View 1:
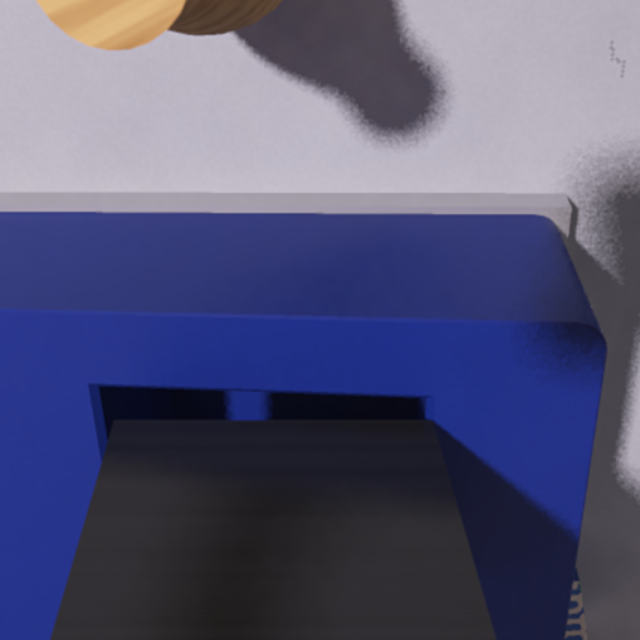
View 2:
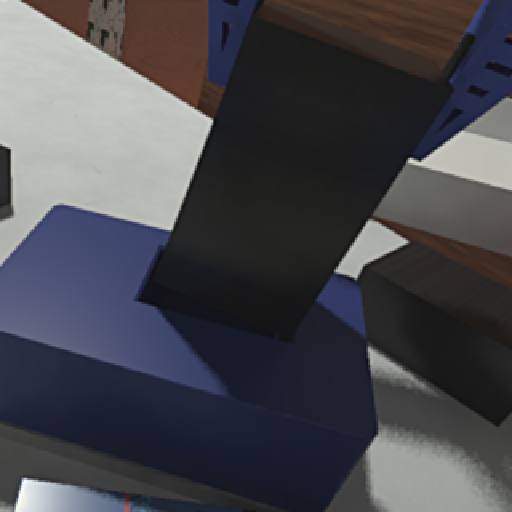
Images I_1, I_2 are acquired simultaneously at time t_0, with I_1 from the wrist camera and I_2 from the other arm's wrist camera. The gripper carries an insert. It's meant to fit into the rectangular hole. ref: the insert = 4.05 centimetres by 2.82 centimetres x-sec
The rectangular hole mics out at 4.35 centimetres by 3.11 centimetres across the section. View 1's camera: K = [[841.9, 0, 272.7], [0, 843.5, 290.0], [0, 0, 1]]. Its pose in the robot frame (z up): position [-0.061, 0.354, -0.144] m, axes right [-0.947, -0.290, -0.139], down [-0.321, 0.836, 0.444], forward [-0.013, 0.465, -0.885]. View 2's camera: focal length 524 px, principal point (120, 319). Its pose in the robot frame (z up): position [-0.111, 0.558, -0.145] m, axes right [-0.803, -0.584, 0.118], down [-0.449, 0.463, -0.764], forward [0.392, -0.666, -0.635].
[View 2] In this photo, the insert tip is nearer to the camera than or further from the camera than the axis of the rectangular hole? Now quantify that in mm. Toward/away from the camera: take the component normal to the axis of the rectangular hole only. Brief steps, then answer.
View 2: tip at (229, 283), rectangular hole at (220, 289)
View 1: tip at (273, 507), rectangular hole at (262, 490)
Let g be the gap along the axis, d the offset away from view 2's camera, and s the offset to the right in view 2
s ≈ 1.9 mm
In view 2 it looks 2.5 mm out along the axis: 0.83 g + 0.56 d = 2.5
In view 1 it looks 1.8 mm out along the axis: 0.65 g - 0.74 d - 0.15 s = 1.8
Solving: g = 3.1 mm, d = -0.1 mm
Answer: Nearer, 0.1 mm

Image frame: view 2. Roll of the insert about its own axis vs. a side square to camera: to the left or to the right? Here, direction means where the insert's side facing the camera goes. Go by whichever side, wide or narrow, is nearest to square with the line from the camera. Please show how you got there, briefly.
Across its tip, its midline runs from (165, 256) to (293, 310)
Square to the camera, that would run from (167, 253) to (293, 313)
So it's rolled about 5° to the right
Answer: Right

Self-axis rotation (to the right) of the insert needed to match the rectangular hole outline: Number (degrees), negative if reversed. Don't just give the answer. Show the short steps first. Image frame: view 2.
Across its tip, its midline runs from (165, 256) to (293, 310)
Matched to the rectangular hole, that would run from (164, 258) to (294, 308)
So it's rolled about 3° to the left
Answer: 3
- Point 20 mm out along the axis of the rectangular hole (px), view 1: (237, 603)
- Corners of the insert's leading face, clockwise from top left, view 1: (113, 420), (432, 420), (415, 585), (130, 585)
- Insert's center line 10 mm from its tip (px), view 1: (273, 561)
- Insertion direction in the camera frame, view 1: [0.14, -0.44, 0.88]
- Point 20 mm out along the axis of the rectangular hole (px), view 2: (237, 231)
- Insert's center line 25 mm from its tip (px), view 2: (265, 210)
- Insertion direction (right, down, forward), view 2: [-0.12, 0.76, 0.63]
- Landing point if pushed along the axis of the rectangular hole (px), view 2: (226, 291)
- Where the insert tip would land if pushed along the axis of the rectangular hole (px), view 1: (276, 492)

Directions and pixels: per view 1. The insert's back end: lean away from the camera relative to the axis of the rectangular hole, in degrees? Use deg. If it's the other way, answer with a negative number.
-2

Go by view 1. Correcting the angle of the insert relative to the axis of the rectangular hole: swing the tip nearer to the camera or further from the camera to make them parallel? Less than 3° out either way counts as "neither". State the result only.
neither
